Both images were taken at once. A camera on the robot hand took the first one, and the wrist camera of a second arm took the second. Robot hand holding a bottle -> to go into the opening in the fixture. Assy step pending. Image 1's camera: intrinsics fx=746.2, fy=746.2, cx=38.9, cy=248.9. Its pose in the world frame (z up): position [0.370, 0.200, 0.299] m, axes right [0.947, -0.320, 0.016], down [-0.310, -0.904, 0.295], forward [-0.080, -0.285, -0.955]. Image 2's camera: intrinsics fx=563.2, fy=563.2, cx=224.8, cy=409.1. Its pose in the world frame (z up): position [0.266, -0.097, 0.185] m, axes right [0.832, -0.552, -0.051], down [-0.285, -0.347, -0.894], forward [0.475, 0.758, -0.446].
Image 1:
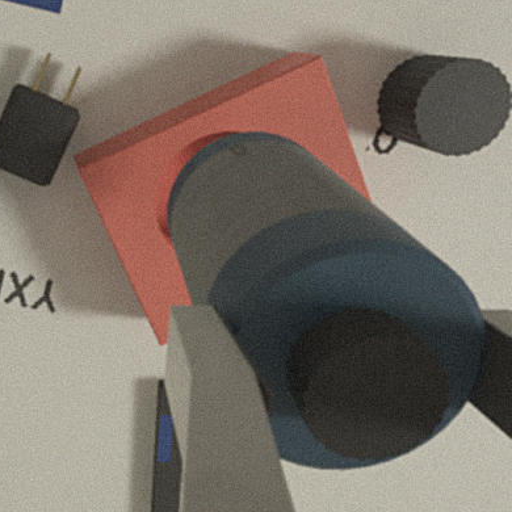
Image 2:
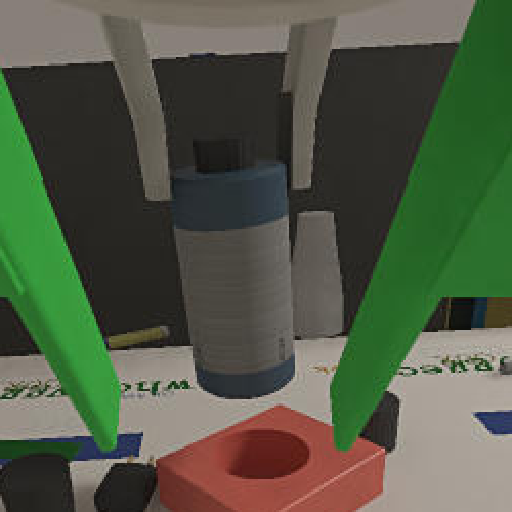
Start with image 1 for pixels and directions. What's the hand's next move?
Tilt the bottle's rear end 4.1° right and 3.5° up in the image, pivoting on its leading end. Move the bottle 5 mm right and 8 mm down in the image. Then push it straight in.
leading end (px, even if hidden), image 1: (246, 209)
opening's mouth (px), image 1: (225, 201)
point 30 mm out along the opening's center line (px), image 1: (248, 222)
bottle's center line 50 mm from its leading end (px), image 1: (286, 268)
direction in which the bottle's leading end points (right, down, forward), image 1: [0.06, -0.35, 0.93]
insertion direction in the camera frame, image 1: [-0.02, -0.30, 0.96]
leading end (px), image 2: (245, 376)
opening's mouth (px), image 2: (260, 452)
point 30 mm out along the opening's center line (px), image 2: (259, 402)
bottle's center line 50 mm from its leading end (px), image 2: (236, 282)
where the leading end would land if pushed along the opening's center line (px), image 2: (248, 447)
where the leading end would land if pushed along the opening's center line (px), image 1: (214, 181)

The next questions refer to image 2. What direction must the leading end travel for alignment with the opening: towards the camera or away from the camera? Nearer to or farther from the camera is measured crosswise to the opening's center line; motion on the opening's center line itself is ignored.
towards

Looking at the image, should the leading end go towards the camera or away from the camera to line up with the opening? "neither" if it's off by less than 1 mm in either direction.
towards
